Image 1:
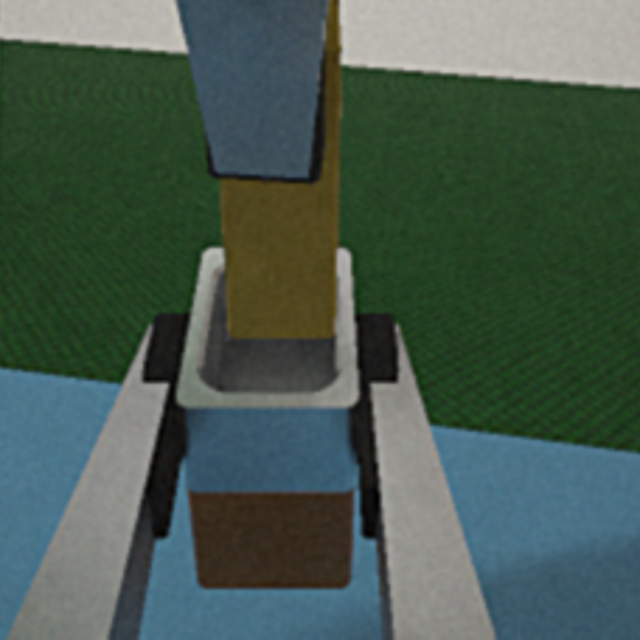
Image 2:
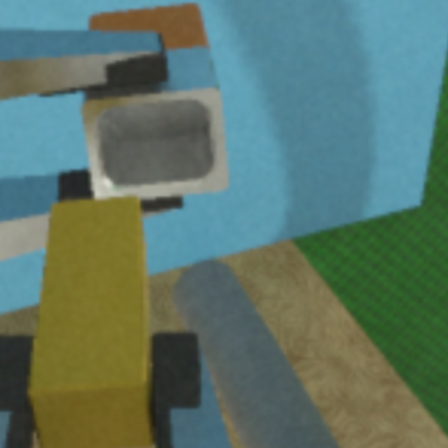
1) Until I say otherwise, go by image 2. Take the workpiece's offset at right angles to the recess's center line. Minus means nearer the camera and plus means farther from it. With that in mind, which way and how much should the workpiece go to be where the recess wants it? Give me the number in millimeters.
-4.4 mm

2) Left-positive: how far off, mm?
13.2 mm

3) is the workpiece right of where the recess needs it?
no

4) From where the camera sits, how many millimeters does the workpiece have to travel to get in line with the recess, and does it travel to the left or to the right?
13.2 mm, to the right

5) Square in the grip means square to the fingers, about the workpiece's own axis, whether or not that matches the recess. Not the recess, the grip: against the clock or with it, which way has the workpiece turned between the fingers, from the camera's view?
against
